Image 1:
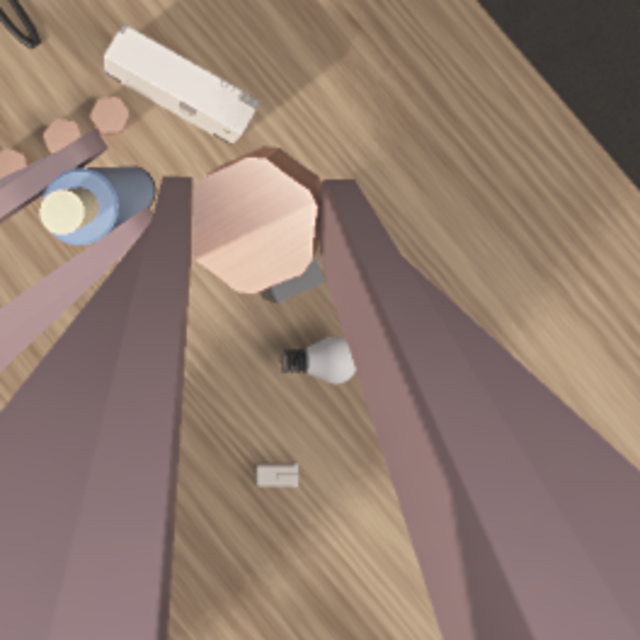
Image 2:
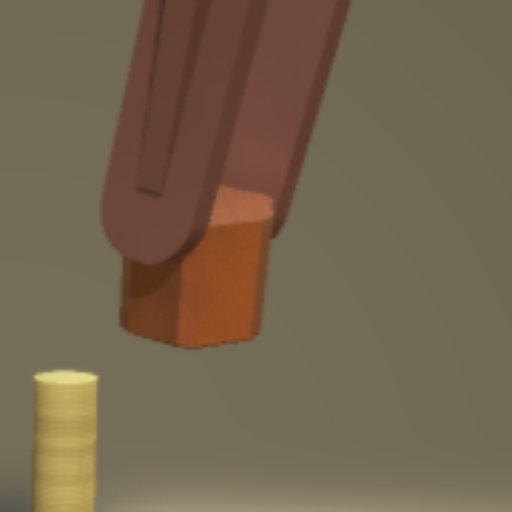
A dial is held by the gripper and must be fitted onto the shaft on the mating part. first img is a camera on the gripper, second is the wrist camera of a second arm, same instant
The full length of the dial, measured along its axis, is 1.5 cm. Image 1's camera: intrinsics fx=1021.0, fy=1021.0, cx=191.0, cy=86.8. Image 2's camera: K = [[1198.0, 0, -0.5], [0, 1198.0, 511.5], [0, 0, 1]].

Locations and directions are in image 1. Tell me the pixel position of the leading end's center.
(266, 207)
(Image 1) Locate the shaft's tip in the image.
(61, 212)
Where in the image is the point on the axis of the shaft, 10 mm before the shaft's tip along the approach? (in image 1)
(51, 215)
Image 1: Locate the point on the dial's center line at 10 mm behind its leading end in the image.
(256, 219)
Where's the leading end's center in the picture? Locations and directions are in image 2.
(190, 321)
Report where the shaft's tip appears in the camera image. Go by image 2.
(65, 377)
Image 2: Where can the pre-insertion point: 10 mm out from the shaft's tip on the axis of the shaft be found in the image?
(67, 281)
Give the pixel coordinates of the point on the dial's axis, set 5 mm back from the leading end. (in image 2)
(193, 282)
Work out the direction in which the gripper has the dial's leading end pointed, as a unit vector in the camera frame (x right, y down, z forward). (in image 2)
[0.01, 0.86, 0.50]
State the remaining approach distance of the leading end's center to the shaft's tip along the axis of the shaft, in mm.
2 mm
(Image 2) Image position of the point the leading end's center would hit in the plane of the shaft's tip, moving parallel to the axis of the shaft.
(189, 338)
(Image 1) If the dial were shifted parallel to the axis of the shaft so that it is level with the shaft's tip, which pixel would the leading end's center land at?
(265, 207)
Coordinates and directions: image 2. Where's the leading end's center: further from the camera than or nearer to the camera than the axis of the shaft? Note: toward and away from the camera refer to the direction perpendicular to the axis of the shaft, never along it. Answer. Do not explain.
further
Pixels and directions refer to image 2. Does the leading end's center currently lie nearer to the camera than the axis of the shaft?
no
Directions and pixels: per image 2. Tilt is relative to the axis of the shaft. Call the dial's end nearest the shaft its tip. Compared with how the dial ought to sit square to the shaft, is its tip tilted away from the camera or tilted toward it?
Away from the camera
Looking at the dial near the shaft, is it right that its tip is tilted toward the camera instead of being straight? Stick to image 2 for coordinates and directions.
No
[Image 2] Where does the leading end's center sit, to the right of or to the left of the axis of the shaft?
right
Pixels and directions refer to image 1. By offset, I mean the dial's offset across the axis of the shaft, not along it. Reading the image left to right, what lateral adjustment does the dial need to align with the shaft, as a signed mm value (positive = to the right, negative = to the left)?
-31 mm
